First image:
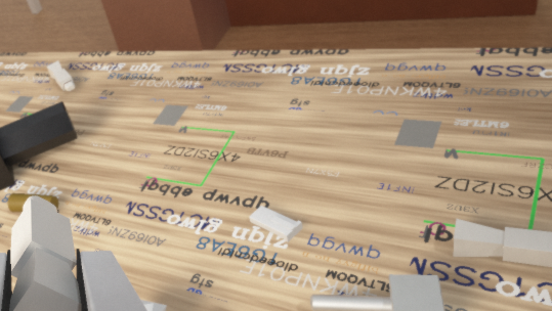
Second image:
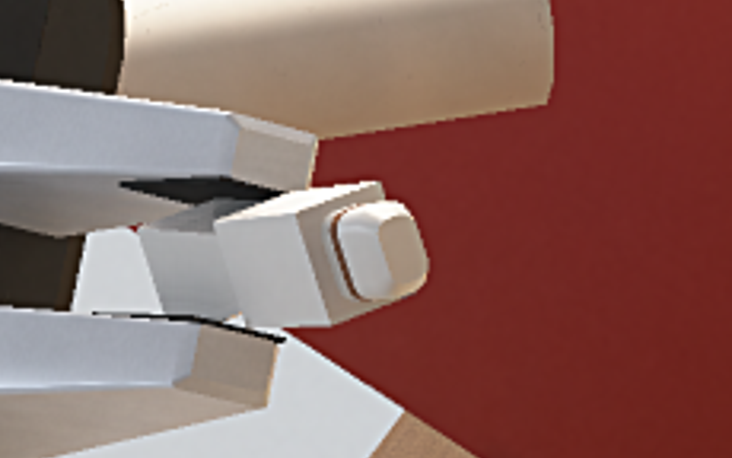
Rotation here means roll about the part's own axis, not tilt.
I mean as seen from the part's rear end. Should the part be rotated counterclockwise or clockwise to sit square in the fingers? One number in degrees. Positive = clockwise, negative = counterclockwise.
-31
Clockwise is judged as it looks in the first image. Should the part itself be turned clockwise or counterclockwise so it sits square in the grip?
Counterclockwise
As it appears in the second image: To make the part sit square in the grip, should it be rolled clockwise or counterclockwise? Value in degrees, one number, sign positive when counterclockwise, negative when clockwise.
-31
